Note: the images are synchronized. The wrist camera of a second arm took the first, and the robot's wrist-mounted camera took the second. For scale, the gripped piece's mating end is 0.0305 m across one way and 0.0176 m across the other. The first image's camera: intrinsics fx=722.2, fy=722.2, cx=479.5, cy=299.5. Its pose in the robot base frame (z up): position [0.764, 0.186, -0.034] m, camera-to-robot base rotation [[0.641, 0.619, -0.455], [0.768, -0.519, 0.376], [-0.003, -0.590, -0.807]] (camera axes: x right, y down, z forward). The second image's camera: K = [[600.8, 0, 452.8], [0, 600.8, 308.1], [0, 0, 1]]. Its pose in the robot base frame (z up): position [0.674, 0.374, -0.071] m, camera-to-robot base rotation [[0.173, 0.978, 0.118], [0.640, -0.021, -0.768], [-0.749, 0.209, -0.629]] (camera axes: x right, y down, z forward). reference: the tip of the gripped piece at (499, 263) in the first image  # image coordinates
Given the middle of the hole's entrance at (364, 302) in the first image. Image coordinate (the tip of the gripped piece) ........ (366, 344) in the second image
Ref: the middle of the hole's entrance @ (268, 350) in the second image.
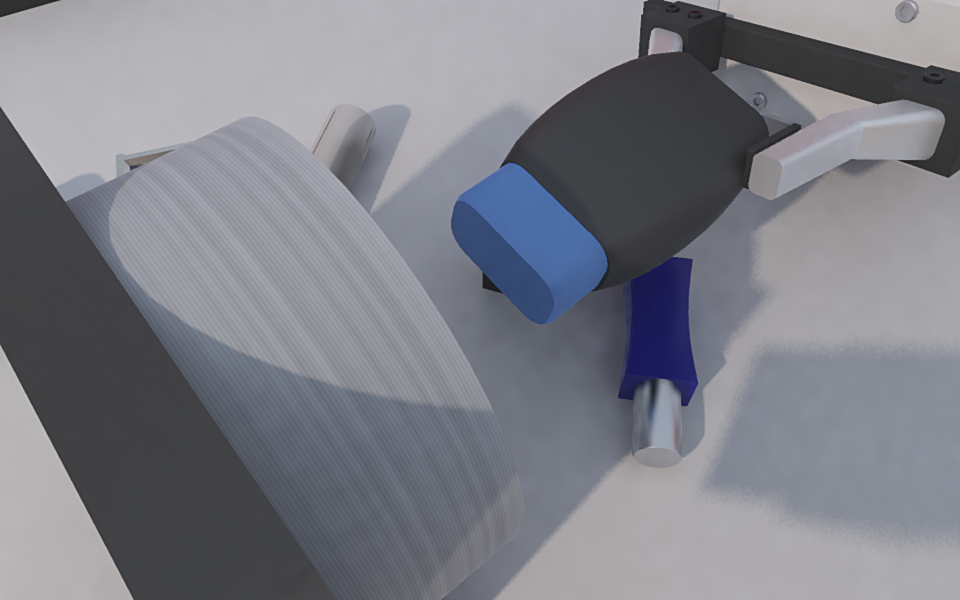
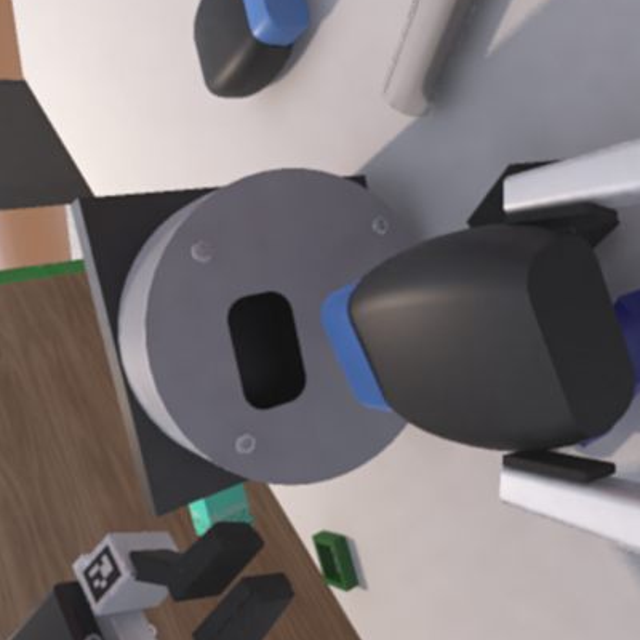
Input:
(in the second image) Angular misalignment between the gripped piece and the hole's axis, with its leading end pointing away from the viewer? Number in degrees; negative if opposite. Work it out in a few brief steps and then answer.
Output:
If it were straight, the gripped piece would be seen about 32° from end-on
It's seen about 31° from end-on
Its tail end leans 32 - 31 = 1° toward the viewer, so its leading end points away from the viewer
Answer: 1
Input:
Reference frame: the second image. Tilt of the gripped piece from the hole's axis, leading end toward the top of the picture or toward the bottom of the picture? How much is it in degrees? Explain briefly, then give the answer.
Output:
Leading end at (366, 344)
50 mm back along its center line: (507, 338)
If it were straight, that would be at (510, 351)
The difference has a component of 12.2 px toward the top of the picture
At about 5.5 px/mm, that's 12.2 / 5.5 = 2.2 mm
Its tail end leans asin(2.2 / 50) = 3° that way, so its leading end points toward the bottom of the picture
Answer: 3 degrees down
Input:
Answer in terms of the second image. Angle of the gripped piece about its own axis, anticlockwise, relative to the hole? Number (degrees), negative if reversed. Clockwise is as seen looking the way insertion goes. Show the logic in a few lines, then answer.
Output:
Across its leading end, its midline runs from (342, 290) to (388, 395)
Matched to the hole, that would run from (353, 286) to (378, 401)
So it's rolled about 13° anticlockwise
Answer: 13
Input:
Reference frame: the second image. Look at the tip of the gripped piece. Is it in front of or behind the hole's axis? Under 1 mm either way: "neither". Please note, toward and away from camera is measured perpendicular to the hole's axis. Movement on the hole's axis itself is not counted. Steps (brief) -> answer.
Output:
The second image: leading end at (366, 344), hole at (268, 350)
The first image: leading end at (499, 263), hole at (364, 302)
Let g be the gap along the axis, d the offset away from the second image's camera, and s the offset downward in the second image
s ≈ -3.1 mm
In the second image it looks 22.7 mm out along the axis: 0.39 g + 0.92 d + 0.02 s = 22.7
In the first image it looks 26.6 mm out along the axis: 0.97 g - 0.15 d + 0.2 s = 26.6
Solving: g = 29.9 mm, d = 12.1 mm
Answer: behind
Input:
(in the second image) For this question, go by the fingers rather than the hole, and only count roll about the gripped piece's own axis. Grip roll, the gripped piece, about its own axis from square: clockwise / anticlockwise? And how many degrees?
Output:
26 degrees anticlockwise
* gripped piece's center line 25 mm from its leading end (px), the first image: (585, 201)
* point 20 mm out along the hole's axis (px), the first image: (456, 245)
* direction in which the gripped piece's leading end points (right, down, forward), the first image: [-0.74, 0.55, -0.39]
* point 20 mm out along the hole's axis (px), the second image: (301, 352)
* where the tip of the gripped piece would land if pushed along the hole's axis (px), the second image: (310, 341)
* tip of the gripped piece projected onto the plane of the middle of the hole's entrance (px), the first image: (375, 345)
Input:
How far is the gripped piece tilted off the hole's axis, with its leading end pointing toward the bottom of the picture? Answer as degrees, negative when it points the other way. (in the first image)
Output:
3
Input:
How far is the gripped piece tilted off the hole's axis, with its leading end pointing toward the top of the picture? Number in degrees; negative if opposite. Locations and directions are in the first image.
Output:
-3
